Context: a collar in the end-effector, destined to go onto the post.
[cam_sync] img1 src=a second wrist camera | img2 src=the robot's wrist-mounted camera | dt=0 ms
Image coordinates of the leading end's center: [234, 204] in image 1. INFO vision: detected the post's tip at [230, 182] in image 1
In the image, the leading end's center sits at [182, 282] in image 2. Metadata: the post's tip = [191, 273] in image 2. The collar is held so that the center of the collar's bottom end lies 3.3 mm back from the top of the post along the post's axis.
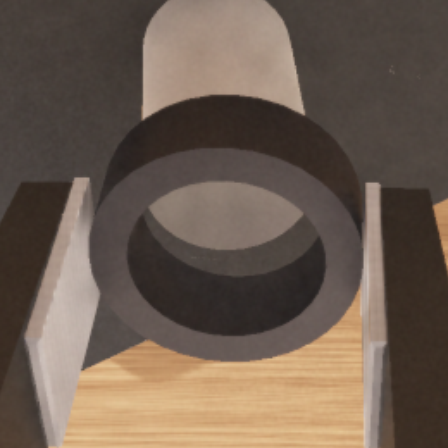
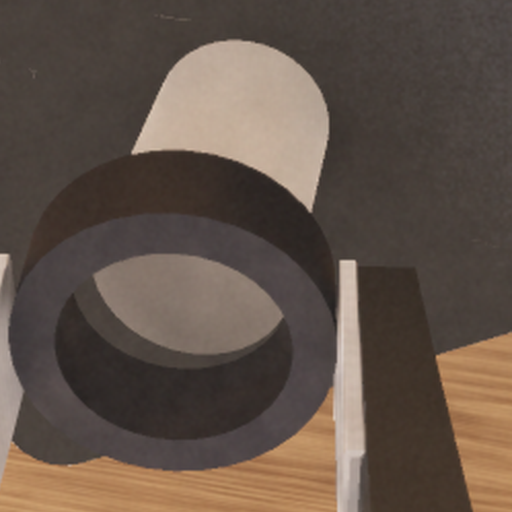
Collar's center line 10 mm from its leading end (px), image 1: [228, 254]
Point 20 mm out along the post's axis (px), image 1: [239, 284]
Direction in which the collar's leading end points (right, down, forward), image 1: [-0.03, -0.62, 0.78]
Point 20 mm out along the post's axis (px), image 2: [151, 394]
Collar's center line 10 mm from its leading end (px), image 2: [175, 342]
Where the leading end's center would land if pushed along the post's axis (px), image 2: [189, 264]
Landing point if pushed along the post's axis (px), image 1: [232, 189]
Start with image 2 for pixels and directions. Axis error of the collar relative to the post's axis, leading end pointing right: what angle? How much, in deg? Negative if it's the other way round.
-7
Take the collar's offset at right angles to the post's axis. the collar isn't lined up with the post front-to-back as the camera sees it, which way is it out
forward, toward the camera
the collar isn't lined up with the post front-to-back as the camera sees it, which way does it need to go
back, away from the camera
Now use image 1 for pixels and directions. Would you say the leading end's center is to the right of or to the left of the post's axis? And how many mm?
0.2 mm right
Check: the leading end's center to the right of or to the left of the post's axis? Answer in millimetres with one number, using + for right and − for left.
+0.2
